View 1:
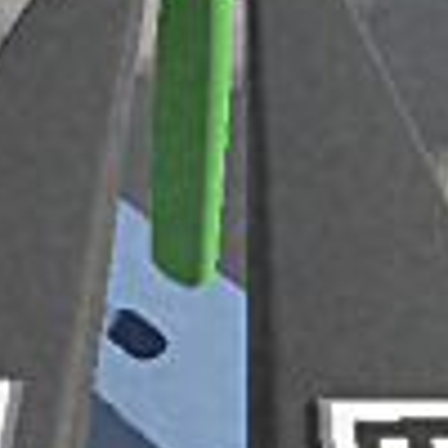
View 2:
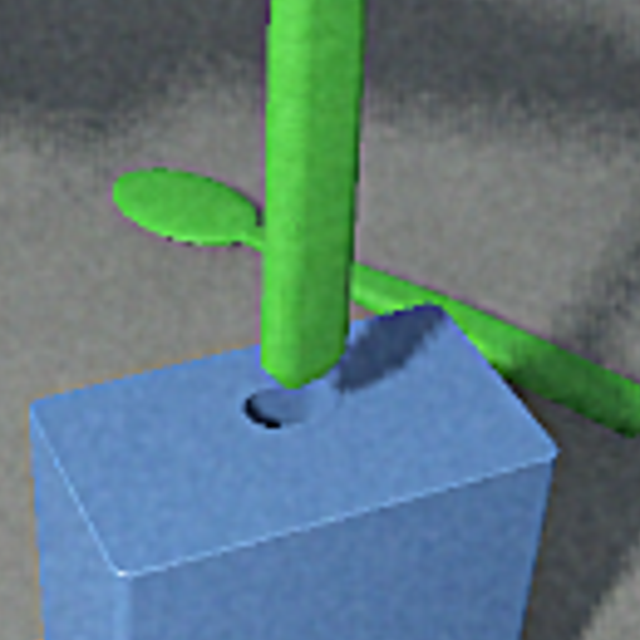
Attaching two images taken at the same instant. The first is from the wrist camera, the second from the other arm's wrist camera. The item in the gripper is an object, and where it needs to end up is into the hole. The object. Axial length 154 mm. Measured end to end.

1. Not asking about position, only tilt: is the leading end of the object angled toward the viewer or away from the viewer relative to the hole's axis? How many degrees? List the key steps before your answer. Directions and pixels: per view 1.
If it were straight, the object would be seen about 43° from end-on
It's seen about 42° from end-on
Its top leans 43 - 42 = 1° toward the viewer, so its leading end points away from the viewer
Answer: away, 1 degree
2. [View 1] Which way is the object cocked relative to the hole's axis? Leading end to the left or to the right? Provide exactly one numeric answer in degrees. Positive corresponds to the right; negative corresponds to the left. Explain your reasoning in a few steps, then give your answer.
Leading end at [181, 276]
50 mm back along its center line: [191, 83]
If it were straight, that would be at [193, 82]
The difference has a component of 2.4 px to the left
At about 5.75 px/mm, that's 2.4 / 5.75 = 0.4 mm
Its top leans asin(0.4 / 50) = 0° that way
Answer: 0
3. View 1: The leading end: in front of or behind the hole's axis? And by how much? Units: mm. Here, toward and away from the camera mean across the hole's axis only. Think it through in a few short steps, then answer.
View 1: leading end at [181, 276], hole at [133, 333]
View 2: leading end at [303, 374], hole at [293, 403]
Let g be the gap along the axis, d the offset away from view 1's camera, and s the offset to the right in view 1
s ≈ 9.4 mm
In view 1 it looks 12.1 mm out along the axis: 0.63 g + 0.77 d - 0.03 s = 12.1
In view 2 it looks 4.3 mm out along the axis: 0.77 g - 0.2 d - 0.61 s = 4.3
Solving: g = 14.2 mm, d = 4.5 mm
Answer: behind, 4.5 mm
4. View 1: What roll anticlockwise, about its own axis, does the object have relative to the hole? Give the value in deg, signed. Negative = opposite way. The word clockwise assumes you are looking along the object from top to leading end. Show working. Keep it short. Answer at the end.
Across its leading end, its midline runs from [164, 267] to [199, 285]
Matched to the hole, that would run from [167, 265] to [196, 287]
So it's rolled about 13° anticlockwise
Answer: 13
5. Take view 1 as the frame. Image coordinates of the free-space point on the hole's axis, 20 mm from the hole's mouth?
[134, 270]
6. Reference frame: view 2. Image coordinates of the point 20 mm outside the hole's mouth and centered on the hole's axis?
[298, 300]
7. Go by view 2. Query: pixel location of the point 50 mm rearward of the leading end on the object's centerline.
[316, 76]
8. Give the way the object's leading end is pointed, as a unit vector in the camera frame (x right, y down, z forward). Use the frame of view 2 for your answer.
[0.05, 0.74, 0.67]
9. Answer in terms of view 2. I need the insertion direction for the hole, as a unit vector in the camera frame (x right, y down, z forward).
[0.04, 0.73, 0.68]
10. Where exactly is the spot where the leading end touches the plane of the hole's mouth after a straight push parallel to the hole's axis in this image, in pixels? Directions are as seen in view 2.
[298, 446]
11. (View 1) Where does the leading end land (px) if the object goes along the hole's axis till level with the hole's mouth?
[178, 320]
